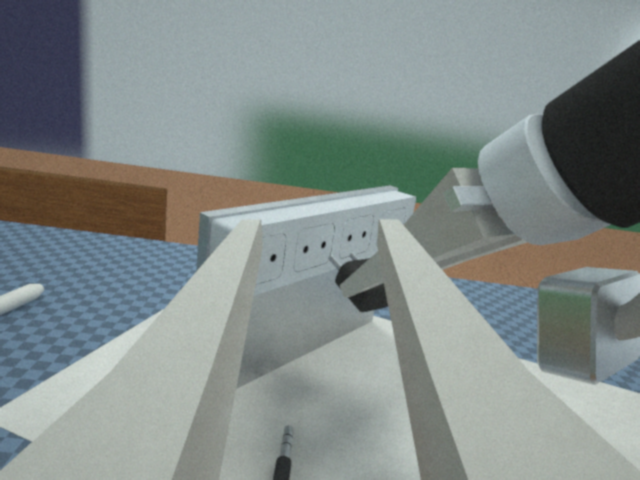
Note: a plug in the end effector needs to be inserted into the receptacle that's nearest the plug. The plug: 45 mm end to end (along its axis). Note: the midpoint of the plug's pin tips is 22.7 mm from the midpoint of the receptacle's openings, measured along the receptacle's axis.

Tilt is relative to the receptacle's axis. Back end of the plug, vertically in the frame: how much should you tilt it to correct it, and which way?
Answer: 20.4°, up
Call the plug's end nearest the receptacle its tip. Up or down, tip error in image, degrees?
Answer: Up 20.4°
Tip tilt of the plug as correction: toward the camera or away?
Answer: As correction, the tip should be tilted 3.1° toward the camera.
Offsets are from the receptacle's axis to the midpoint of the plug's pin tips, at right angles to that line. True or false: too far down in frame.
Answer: False
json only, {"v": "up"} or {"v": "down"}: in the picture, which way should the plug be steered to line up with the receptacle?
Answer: {"v": "down"}
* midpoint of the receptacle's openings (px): (314, 247)
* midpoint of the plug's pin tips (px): (341, 255)
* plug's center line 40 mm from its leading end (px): (376, 294)
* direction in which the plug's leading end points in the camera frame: [-0.54, -0.60, 0.60]
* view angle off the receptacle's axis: 53.9 deg
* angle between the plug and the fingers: 61.3 deg
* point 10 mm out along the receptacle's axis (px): (325, 251)
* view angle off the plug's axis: 56.5 deg
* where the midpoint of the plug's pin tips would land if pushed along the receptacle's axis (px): (316, 244)
